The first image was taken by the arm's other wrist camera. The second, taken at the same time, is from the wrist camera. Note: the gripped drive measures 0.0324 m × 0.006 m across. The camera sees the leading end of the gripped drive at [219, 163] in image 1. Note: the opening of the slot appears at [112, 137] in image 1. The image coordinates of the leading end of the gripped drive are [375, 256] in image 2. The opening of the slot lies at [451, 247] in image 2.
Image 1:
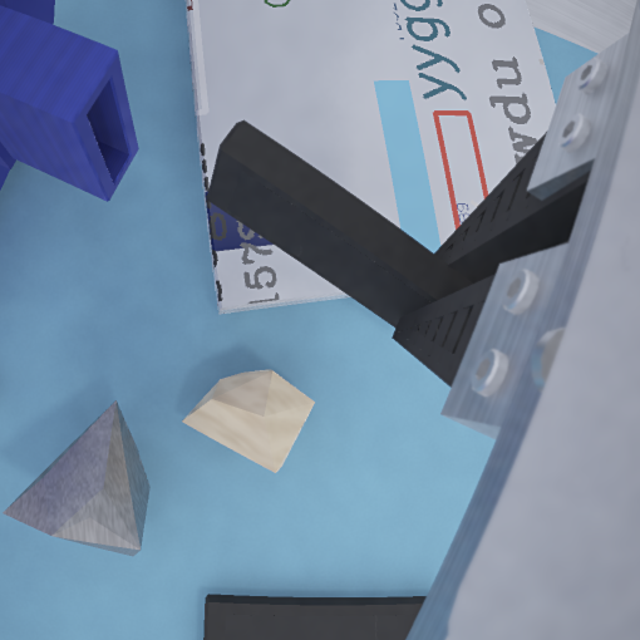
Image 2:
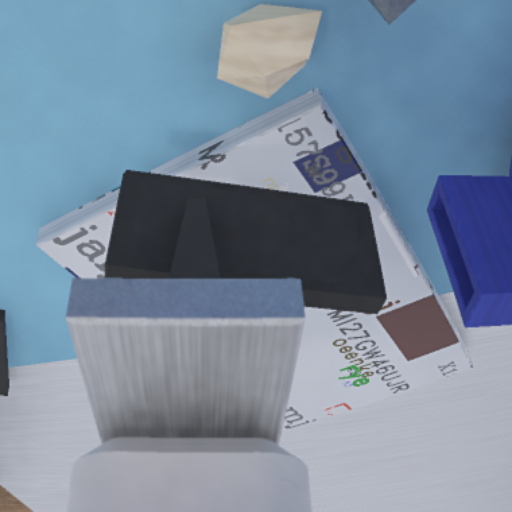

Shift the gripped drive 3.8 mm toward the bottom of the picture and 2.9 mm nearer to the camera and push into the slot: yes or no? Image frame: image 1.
No. Tilt the gripped drive's back end 8 degrees toward the top of the picture, pivoting on its tip. Then make that move, and push it straight in.
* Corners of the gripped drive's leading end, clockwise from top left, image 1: [236, 122], [220, 177], [207, 194], [219, 144]
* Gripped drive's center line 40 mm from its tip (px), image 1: [402, 289]
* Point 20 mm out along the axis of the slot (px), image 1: [213, 184]
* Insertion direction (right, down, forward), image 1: [-0.89, -0.43, -0.18]
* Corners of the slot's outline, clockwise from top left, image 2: [438, 192], [473, 291], [464, 309], [431, 210]
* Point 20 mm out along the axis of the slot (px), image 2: [376, 248]
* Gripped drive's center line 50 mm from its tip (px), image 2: [175, 230]
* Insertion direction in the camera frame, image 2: [1.00, 0.00, 0.03]
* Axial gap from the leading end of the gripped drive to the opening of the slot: 19.0 mm
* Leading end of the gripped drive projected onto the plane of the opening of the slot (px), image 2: [444, 254]
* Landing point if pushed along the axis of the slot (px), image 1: [126, 120]
